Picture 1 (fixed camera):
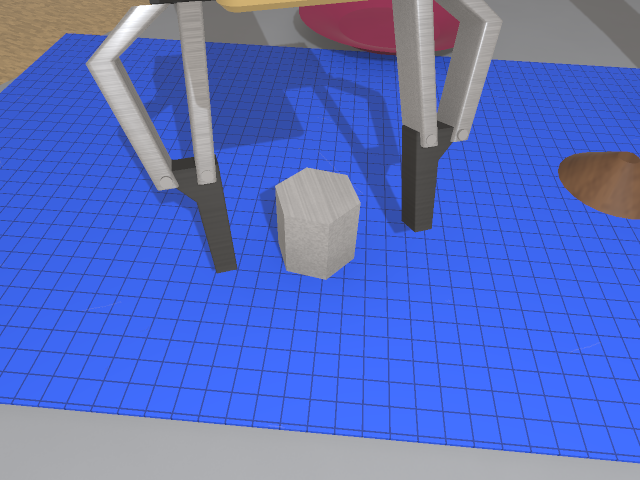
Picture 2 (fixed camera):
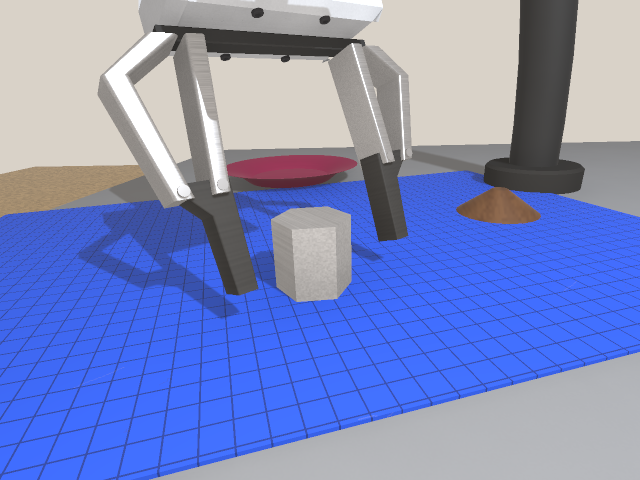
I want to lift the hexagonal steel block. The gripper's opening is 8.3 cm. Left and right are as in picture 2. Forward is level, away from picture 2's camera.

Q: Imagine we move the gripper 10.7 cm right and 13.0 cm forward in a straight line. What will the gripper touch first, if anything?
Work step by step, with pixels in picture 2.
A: Path of the gripper's tip: [328, 261] to [457, 191]
Height above the table: 1.7 cm to 1.7 cm
After 2.5 cm, a finger hits the hexagonal steel block at [295, 267].
Answer: The hexagonal steel block
